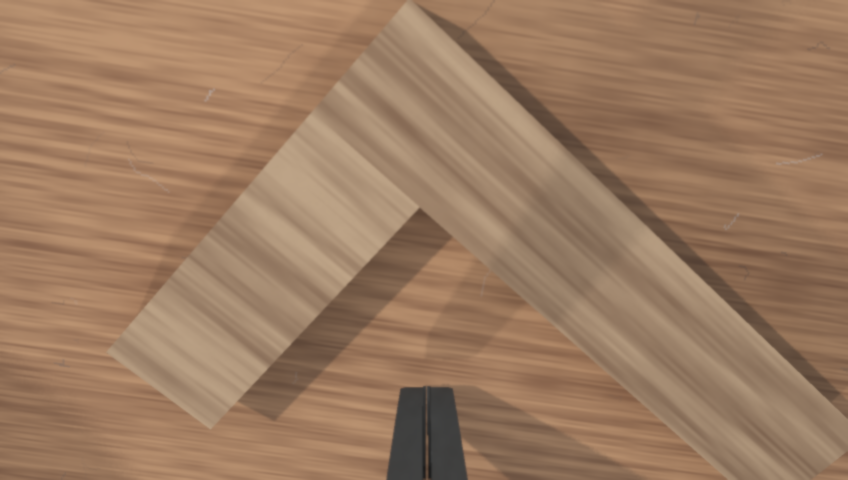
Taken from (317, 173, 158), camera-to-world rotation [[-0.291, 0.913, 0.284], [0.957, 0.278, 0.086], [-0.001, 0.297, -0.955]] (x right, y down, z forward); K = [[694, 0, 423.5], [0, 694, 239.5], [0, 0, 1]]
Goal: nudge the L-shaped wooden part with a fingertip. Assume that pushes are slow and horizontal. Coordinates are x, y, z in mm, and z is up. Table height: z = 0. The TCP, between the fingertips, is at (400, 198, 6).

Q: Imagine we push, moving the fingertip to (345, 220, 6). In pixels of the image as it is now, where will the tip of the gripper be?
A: (589, 208)

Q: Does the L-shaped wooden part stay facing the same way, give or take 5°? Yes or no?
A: No
